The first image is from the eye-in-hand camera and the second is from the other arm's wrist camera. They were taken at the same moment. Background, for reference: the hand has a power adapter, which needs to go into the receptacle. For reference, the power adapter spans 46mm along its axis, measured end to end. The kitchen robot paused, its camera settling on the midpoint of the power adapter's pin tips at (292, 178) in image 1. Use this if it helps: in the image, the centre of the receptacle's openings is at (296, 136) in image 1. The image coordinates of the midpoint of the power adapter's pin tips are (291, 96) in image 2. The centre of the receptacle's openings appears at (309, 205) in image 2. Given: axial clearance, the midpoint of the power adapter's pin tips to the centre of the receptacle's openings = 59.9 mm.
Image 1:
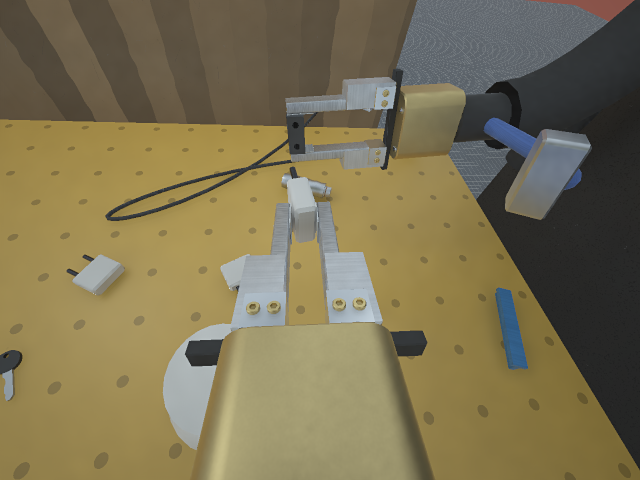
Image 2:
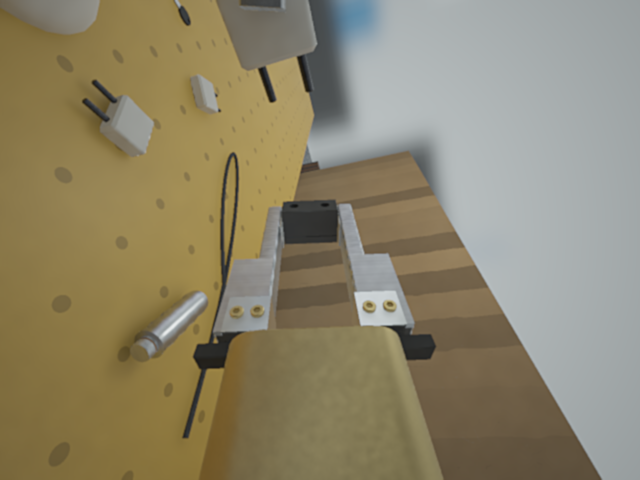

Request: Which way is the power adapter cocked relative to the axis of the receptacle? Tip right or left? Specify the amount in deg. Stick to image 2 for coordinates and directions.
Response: 13° right
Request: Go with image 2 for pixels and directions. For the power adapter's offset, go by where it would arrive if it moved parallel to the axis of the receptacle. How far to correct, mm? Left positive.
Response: -7 mm
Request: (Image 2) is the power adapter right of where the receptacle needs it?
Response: no
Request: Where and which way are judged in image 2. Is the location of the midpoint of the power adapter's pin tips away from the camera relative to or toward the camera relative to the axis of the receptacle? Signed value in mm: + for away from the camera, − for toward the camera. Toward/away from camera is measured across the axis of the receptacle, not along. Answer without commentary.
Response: 3
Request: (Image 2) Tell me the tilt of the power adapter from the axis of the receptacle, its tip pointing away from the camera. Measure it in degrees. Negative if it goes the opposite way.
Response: 10
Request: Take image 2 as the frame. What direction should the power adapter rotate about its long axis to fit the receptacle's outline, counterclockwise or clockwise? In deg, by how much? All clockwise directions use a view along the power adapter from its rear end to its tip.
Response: 2° counterclockwise
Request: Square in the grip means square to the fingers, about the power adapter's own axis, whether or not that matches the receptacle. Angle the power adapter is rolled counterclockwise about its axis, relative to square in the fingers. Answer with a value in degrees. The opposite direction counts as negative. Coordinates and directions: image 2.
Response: -1
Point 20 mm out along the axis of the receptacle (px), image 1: (296, 146)
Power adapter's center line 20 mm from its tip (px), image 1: (298, 198)
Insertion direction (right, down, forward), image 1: [-0.05, -0.66, 0.75]
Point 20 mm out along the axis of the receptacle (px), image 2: (308, 174)
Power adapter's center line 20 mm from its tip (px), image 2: (277, 50)
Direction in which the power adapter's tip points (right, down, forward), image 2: [0.25, 0.69, 0.68]
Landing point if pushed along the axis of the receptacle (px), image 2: (298, 203)
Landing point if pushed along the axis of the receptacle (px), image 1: (293, 144)
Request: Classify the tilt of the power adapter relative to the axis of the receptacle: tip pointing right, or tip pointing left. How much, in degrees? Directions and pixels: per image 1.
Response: 11° left
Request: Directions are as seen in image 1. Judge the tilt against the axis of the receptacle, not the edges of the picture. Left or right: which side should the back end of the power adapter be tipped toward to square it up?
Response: Left
